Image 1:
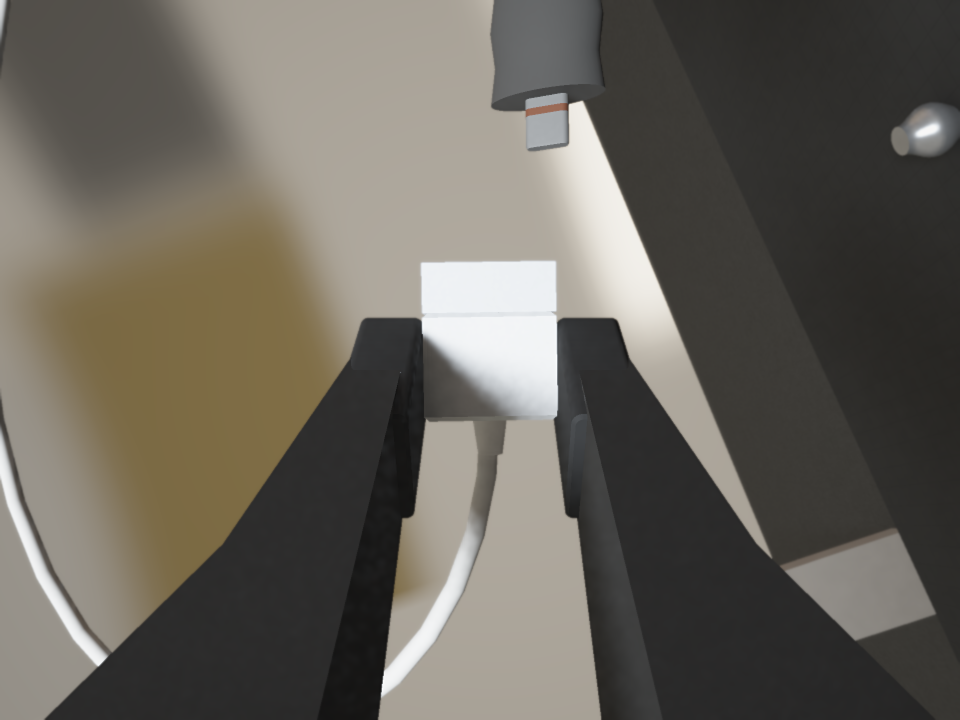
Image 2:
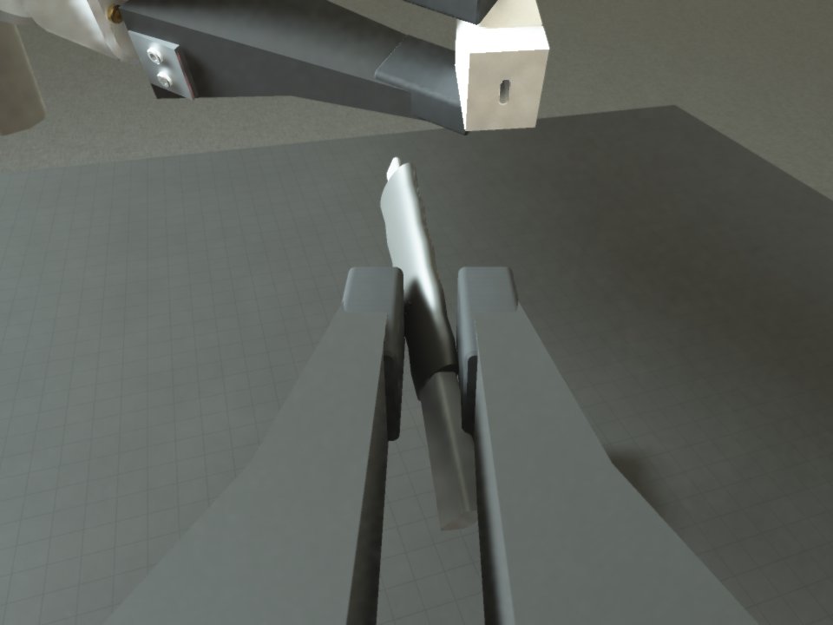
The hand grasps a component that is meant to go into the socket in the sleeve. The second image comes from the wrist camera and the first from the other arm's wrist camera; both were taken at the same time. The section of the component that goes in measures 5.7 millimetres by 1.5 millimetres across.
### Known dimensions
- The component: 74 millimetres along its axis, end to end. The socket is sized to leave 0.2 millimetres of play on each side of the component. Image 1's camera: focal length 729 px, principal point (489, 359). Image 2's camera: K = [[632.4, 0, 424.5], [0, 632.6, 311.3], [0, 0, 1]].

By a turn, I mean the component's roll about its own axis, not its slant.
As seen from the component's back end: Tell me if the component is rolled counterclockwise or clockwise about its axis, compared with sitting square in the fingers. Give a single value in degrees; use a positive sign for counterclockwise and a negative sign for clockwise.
-22
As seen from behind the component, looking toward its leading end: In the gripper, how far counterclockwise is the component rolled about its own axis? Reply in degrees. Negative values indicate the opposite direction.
-22
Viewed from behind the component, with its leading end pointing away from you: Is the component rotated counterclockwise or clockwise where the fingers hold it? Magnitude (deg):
clockwise, 22°
